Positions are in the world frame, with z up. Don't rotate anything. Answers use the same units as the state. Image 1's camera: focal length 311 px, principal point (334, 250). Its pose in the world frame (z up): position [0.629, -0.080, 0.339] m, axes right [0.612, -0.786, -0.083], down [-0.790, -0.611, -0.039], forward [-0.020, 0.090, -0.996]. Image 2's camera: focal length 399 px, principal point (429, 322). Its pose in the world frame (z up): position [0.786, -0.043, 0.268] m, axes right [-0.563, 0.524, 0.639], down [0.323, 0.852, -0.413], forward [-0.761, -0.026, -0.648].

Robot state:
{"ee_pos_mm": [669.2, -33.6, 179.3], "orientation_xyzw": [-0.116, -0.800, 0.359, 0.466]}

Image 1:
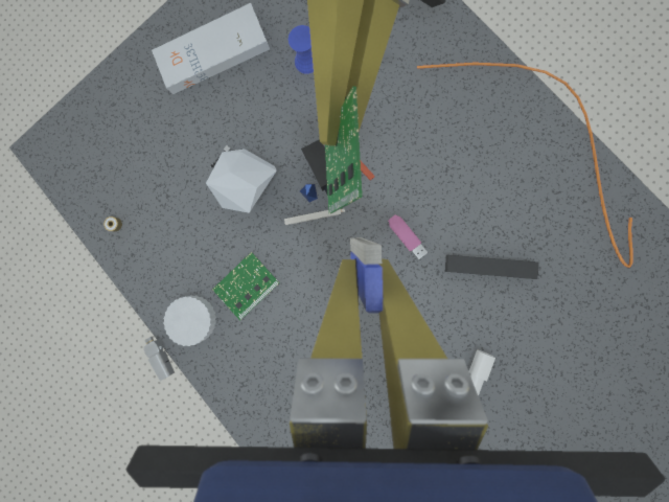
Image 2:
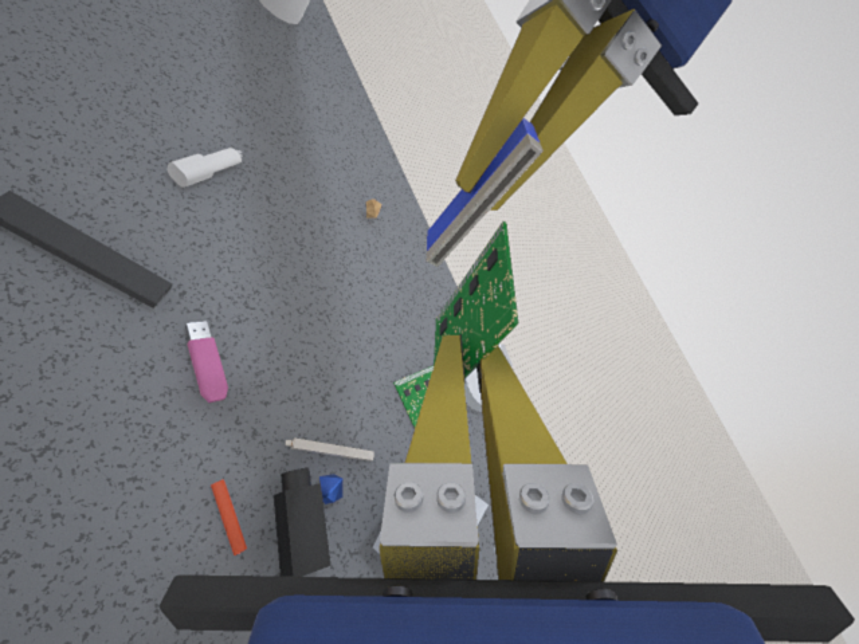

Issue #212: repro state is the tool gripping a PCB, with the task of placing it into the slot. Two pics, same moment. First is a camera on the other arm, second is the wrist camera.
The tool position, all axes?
[669.2, -33.6, 179.3]
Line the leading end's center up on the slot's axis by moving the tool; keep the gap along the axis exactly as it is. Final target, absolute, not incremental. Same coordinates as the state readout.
[673.6, -42.3, 196.6]
